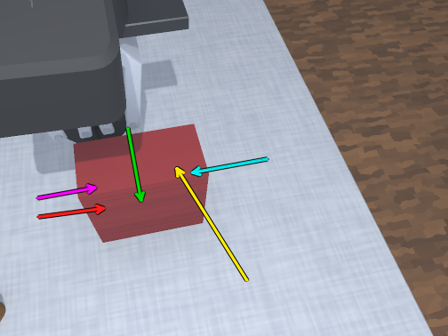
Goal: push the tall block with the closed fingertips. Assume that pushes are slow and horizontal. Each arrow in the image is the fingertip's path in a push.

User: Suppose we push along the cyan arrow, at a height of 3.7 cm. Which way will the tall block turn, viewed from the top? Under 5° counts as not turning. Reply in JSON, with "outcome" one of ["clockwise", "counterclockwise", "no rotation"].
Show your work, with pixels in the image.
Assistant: The push goes from (266, 159) to (192, 172).
In the image, it goes mostly left.
The center of mass is at (145, 187). Projected to the push's height, it's at (143, 181).
The push's line passes through the center of mass.
Pushing left, through the center of mass, slides it with almost no turn.
Answer: {"outcome": "no rotation"}
